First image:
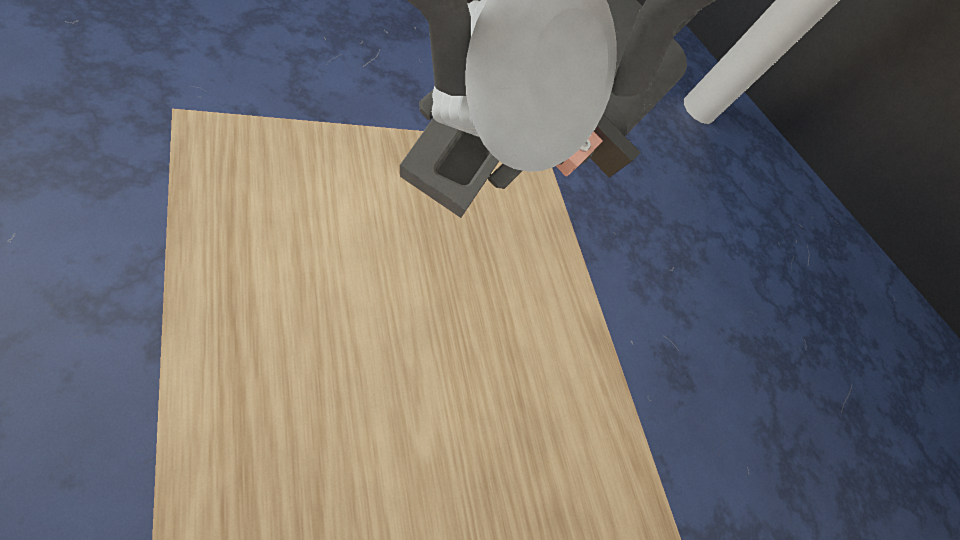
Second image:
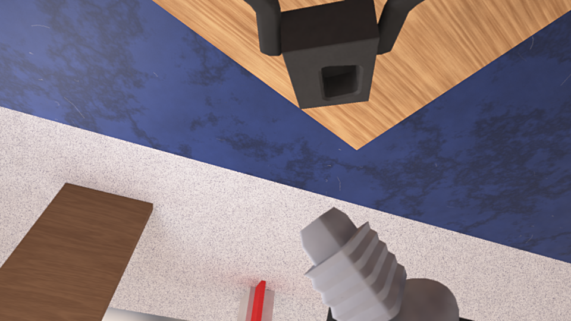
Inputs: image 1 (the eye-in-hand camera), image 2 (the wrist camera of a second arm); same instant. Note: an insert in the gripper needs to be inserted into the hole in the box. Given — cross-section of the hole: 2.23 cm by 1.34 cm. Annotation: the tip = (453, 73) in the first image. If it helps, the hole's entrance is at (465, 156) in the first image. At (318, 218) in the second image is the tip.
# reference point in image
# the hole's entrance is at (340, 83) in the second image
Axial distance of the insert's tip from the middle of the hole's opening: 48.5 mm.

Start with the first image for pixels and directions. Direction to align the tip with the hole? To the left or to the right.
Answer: Right

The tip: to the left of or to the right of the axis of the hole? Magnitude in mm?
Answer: 11 mm left

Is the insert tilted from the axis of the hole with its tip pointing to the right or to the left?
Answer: Left

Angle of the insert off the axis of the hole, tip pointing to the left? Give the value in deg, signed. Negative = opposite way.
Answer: 30

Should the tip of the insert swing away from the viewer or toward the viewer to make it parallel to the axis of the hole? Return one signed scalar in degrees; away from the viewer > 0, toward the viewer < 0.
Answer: -16

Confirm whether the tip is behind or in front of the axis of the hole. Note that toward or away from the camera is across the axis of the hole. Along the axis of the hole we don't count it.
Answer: Behind

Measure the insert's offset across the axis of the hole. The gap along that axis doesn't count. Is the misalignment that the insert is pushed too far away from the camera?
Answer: Yes

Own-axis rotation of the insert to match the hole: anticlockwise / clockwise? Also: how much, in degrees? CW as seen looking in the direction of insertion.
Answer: 23 degrees clockwise

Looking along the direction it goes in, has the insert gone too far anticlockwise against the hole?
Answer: Yes
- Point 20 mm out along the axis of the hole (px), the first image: (473, 137)
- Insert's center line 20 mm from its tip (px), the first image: (494, 73)
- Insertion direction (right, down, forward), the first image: [-0.15, 0.07, 0.99]
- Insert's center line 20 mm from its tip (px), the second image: (357, 271)
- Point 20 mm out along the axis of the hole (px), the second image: (346, 134)
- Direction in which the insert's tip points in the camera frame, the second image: [-0.58, -0.77, 0.25]
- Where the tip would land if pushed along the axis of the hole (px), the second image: (309, 86)
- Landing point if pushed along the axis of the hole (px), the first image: (440, 136)
